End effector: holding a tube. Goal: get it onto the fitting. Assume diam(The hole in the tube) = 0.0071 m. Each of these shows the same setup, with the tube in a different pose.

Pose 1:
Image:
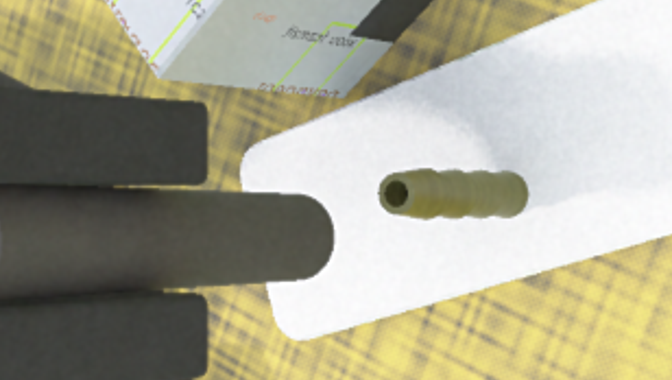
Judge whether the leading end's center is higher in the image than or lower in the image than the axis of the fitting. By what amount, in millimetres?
lower, 4.9 mm

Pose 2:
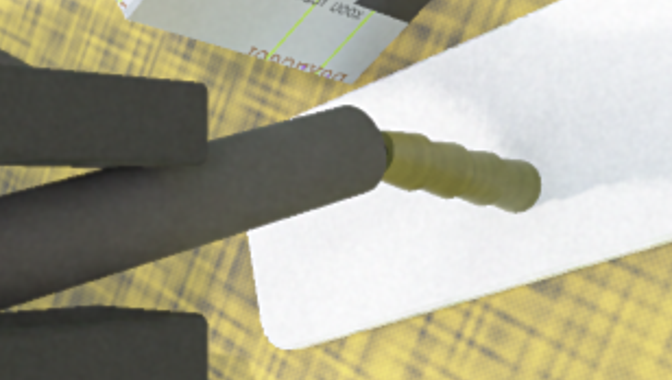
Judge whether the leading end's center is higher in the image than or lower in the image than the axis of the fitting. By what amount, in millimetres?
lower, 0.1 mm

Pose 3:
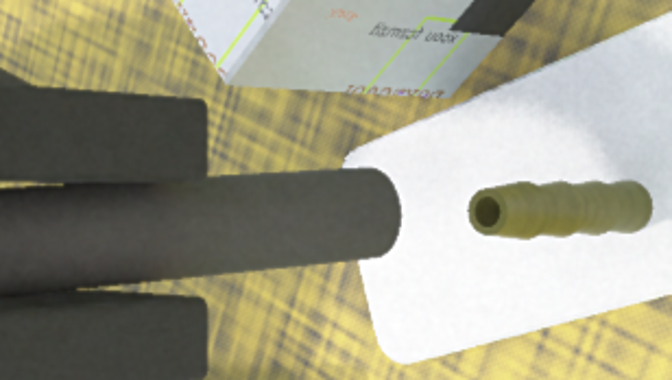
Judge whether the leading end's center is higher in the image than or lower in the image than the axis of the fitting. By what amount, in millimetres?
higher, 0.3 mm

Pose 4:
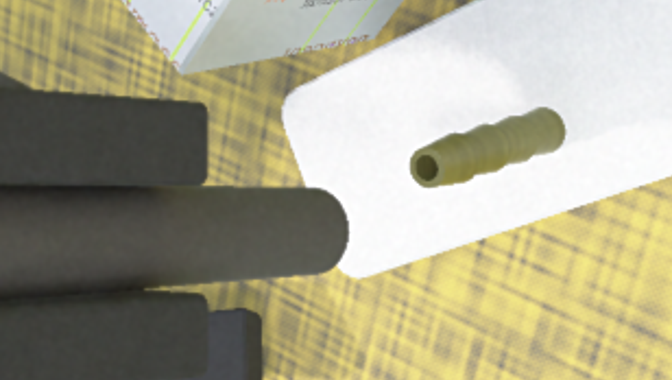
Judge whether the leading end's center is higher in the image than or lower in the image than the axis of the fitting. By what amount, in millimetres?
lower, 2.8 mm

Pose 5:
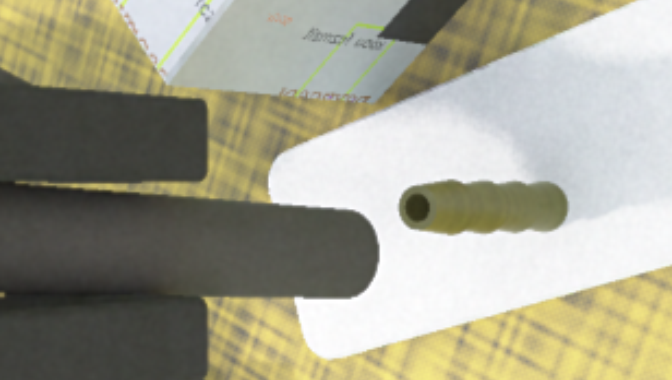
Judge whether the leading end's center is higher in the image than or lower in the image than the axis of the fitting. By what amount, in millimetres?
lower, 4.9 mm

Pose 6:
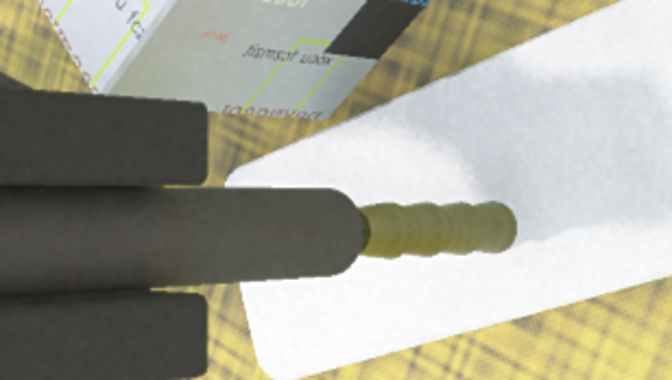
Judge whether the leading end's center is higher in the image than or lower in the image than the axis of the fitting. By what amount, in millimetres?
0.0 mm
